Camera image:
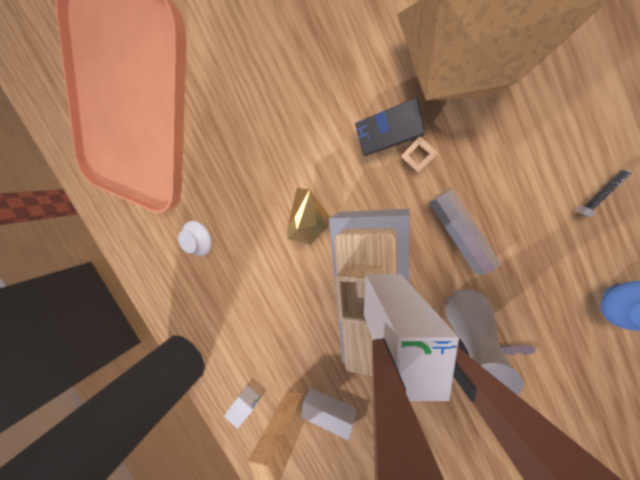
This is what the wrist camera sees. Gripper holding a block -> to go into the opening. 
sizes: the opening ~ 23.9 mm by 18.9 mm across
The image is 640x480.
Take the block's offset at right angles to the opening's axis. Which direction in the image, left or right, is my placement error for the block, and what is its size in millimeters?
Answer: Right, 11.0 mm

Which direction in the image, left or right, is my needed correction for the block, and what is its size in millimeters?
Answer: Left, 11.0 mm

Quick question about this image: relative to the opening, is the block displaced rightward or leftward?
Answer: It's displaced rightward.

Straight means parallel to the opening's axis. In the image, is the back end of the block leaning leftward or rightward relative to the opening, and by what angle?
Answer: Rightward, 19°

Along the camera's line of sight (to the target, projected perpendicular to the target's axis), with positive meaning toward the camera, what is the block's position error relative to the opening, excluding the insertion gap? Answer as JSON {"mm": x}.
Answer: {"mm": 13.4}

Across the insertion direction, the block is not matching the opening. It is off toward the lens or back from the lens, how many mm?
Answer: Toward the lens, 13.4 mm.

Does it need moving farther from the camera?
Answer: Yes.

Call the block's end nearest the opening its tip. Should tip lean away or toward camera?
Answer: toward

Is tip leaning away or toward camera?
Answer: away

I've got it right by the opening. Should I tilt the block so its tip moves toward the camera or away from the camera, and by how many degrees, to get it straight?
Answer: Tip toward the camera, 9°

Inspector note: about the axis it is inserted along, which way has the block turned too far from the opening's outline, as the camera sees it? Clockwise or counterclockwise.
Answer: clockwise

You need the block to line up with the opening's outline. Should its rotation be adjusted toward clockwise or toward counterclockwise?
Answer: It should be adjusted toward counterclockwise.

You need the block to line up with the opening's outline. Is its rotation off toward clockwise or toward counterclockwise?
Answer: It's off toward clockwise.
